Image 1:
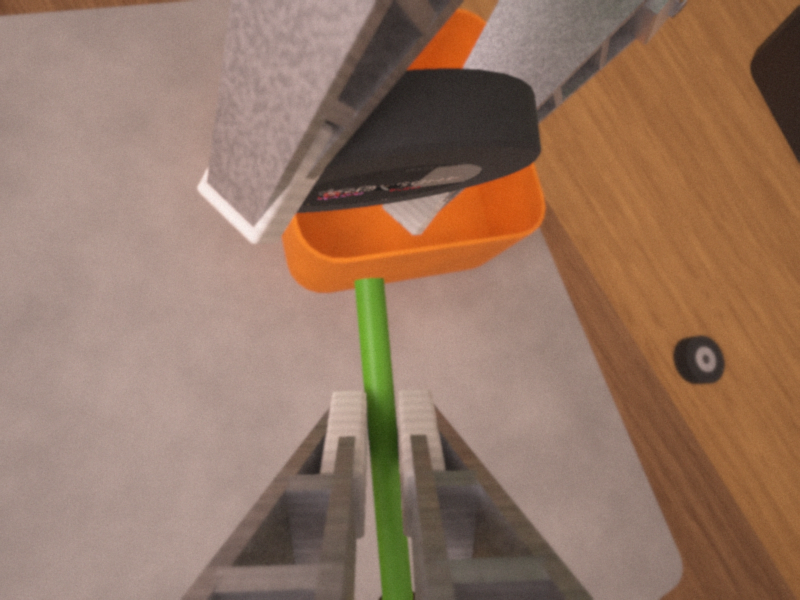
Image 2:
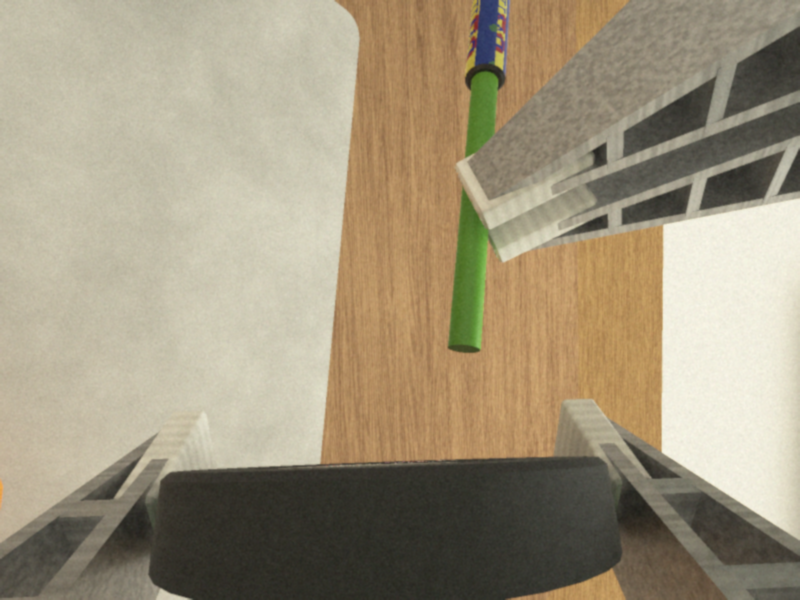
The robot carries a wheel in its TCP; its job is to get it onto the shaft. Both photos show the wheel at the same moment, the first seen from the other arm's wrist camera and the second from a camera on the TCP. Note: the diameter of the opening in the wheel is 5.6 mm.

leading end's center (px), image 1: (387,187)
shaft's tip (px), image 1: (369,279)
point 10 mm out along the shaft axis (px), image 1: (363,220)
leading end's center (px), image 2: (387,463)
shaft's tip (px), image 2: (464,348)
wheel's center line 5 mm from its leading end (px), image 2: (388,502)
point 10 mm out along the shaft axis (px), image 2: (458,416)
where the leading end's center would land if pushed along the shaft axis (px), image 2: (402,339)
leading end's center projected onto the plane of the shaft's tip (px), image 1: (395,281)

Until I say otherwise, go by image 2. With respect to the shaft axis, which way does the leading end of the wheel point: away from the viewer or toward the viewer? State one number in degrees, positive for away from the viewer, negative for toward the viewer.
-1

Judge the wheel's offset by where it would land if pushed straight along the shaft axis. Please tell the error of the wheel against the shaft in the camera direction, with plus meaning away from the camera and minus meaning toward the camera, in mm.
-1 mm

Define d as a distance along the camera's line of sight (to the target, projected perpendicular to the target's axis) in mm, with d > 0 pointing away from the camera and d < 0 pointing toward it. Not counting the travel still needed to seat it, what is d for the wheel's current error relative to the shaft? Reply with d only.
-1

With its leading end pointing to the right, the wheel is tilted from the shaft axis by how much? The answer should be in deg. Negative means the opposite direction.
-9

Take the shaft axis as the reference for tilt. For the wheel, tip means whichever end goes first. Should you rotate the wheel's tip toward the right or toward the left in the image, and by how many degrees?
Toward the right, 9°

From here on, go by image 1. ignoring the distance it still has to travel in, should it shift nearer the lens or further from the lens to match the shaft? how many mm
nearer the lens, 8 mm
